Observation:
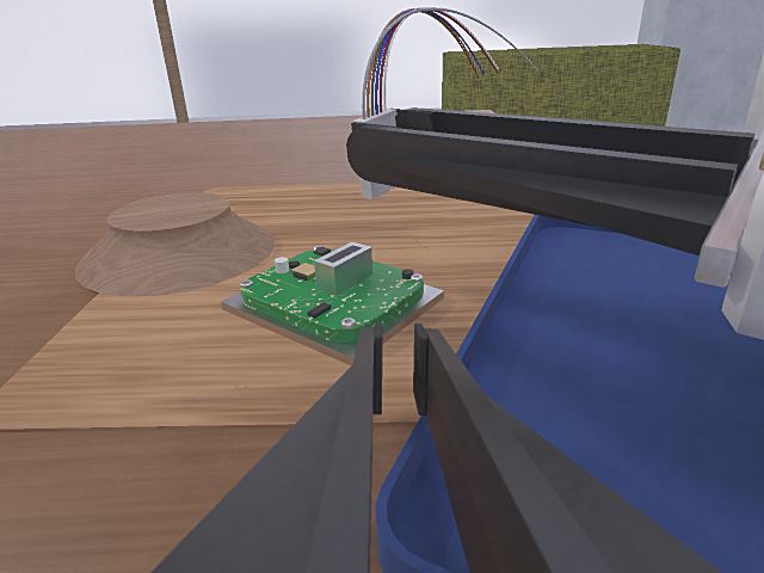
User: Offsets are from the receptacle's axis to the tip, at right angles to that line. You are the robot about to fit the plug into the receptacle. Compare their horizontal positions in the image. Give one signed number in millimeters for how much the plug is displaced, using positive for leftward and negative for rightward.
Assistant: -17 mm

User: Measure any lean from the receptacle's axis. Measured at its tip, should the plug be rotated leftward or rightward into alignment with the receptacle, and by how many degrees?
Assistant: Leftward, 3°

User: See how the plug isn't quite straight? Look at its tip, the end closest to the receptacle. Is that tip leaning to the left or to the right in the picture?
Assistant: Right

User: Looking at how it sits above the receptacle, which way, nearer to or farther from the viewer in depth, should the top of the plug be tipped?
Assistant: Away from the viewer

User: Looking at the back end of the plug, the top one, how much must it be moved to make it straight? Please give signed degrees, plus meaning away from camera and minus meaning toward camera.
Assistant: +3°

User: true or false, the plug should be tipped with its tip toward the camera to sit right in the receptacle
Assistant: true
